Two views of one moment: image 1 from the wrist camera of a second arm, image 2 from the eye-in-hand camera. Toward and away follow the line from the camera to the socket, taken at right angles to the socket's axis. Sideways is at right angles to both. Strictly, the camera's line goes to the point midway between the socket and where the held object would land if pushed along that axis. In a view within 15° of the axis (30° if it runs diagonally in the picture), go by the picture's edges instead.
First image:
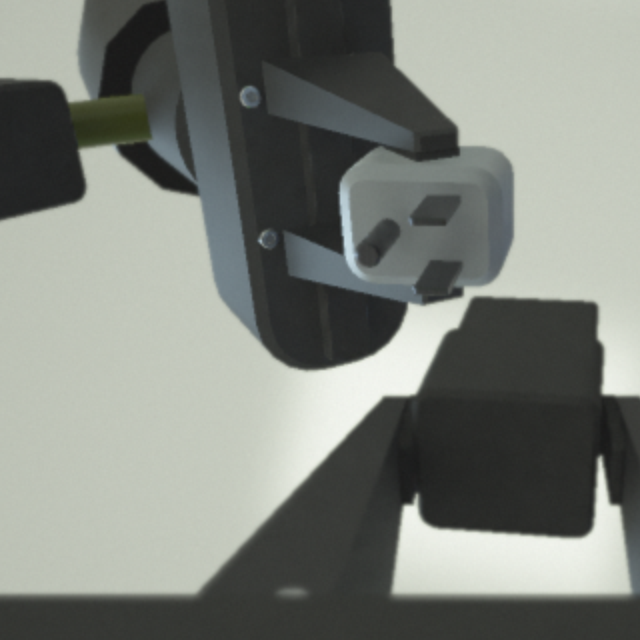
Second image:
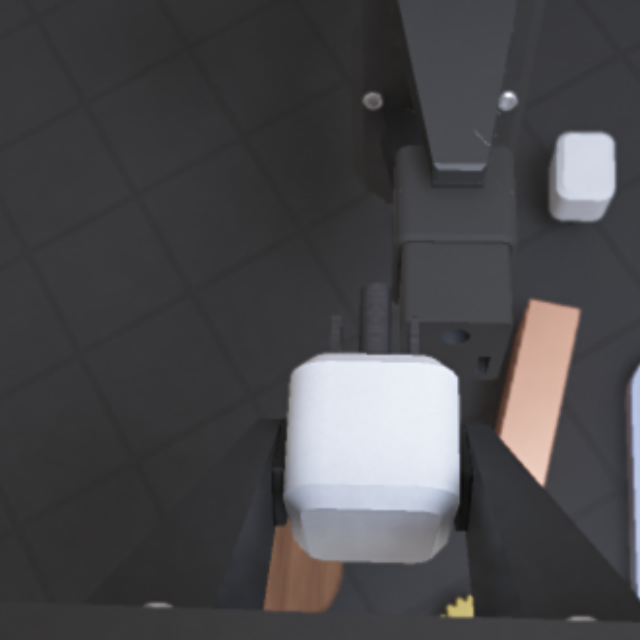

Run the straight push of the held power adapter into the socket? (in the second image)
No. Shift the held power adapter 13.2 mm to the right and 24.8 mm away from the viewer. Then push it straight in.
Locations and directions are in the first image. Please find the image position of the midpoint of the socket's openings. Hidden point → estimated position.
(533, 351)
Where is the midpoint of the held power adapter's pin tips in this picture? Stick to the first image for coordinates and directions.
(399, 256)
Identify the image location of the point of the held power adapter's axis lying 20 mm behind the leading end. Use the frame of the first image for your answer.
(423, 224)
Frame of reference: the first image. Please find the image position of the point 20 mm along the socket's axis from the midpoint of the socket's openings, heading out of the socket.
(543, 309)
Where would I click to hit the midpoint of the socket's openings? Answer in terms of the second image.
(452, 352)
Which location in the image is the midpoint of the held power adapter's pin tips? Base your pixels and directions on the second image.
(375, 307)
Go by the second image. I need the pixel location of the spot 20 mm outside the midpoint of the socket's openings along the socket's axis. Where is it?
(453, 450)
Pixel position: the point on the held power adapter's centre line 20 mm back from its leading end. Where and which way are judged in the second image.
(373, 421)
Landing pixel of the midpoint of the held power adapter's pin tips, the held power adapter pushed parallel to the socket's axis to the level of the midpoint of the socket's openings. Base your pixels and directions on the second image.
(376, 279)
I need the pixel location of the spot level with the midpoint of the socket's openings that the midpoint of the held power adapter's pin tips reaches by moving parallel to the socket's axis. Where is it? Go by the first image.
(392, 266)
